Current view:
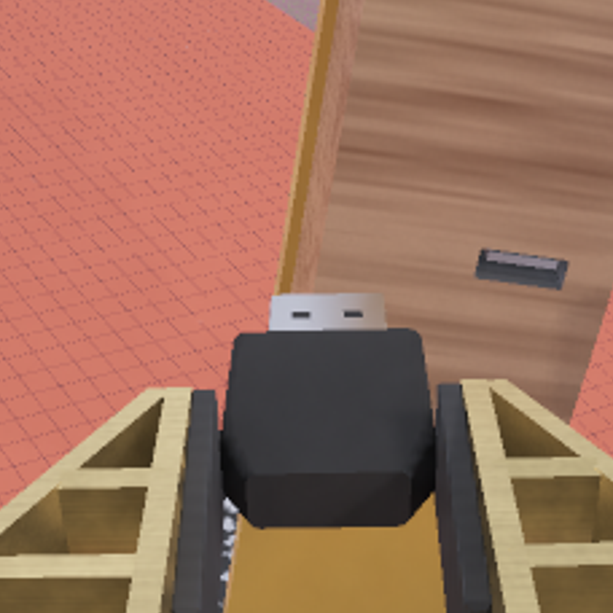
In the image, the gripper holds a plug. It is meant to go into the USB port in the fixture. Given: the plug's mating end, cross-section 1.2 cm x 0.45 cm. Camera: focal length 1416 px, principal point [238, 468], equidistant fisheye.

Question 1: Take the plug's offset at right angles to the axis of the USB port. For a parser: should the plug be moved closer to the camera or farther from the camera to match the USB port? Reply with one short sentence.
It should be moved farther from the camera.
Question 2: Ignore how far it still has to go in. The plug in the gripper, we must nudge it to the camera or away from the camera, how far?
Away from the camera, 19.6 mm.
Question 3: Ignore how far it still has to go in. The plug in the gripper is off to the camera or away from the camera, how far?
To the camera, 19.6 mm.
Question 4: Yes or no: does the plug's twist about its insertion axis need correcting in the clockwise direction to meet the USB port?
Yes
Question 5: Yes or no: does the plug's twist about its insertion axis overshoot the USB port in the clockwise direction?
No
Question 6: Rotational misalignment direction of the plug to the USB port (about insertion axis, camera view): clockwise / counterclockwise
counterclockwise
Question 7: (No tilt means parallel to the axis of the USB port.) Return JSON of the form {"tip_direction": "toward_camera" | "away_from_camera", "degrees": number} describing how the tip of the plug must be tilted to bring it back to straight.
{"tip_direction": "toward_camera", "degrees": 10}
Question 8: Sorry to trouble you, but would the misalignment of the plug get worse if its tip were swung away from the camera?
Yes
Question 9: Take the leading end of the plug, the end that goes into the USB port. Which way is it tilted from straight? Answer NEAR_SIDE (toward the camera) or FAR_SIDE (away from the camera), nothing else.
FAR_SIDE
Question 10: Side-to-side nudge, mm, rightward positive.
23.5 mm
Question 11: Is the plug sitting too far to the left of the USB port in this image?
Yes
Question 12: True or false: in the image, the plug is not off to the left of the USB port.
False
